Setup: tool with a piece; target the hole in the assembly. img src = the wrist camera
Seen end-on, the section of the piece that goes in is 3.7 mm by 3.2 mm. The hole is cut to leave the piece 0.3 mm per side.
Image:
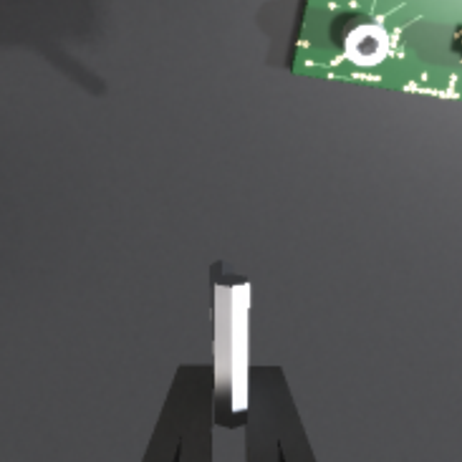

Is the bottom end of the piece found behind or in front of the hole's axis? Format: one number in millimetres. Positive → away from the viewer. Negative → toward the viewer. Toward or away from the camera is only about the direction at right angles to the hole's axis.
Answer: +13.4
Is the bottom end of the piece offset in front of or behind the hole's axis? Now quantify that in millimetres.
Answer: 13.4 mm behind
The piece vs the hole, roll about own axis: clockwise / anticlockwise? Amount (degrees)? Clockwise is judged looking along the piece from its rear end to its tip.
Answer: Hard to tell from this view: probably between 6° anticlockwise and 37° anticlockwise. I'd look again from closer, or from another side.
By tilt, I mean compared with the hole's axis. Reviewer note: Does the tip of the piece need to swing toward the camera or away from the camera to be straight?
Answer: The tip needs to swing 16° toward the camera.
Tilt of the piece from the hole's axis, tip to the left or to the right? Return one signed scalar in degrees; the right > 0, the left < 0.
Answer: -5
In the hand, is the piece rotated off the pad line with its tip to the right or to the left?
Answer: left
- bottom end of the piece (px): (221, 271)
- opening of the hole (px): (367, 45)
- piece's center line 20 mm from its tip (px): (225, 332)
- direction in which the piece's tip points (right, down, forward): [-0.01, -0.12, 0.99]
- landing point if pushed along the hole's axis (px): (223, 135)
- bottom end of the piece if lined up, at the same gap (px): (412, 161)
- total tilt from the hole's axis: 16°
